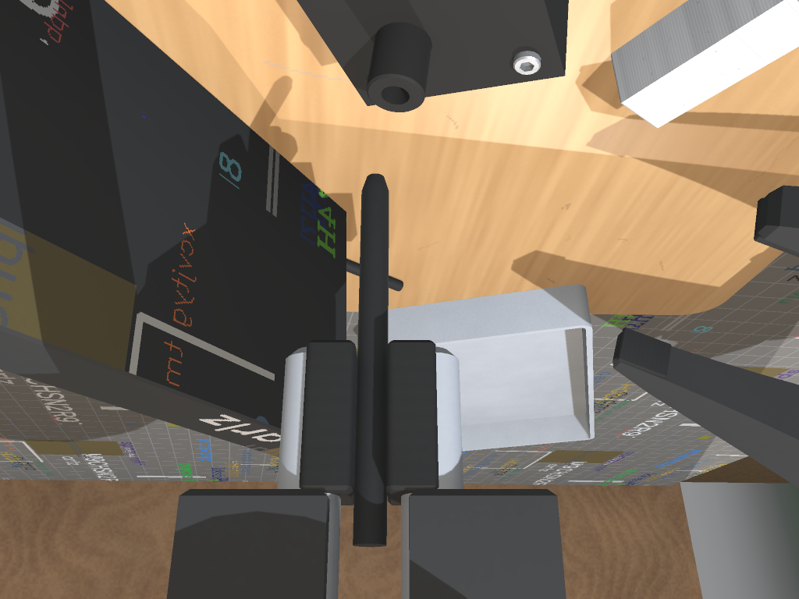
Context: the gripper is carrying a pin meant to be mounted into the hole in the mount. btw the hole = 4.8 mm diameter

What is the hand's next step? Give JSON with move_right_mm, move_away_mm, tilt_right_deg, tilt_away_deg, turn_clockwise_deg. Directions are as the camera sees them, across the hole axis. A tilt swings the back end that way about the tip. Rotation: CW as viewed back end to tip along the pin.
{"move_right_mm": 1.1, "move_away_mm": -1.6, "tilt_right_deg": -7, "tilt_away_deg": 3, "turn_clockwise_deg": 0}

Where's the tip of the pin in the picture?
[375, 178]

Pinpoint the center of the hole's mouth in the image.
[395, 95]

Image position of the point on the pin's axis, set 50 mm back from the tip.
[370, 496]

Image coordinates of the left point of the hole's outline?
[381, 93]

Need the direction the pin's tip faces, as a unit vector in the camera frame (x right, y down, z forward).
[0.00, -0.91, 0.41]

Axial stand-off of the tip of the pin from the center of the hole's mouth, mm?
15 mm

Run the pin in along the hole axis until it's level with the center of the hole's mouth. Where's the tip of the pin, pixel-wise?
[387, 100]

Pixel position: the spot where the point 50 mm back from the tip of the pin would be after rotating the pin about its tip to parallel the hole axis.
[325, 495]

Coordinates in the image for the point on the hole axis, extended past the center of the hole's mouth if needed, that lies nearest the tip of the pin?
[383, 174]
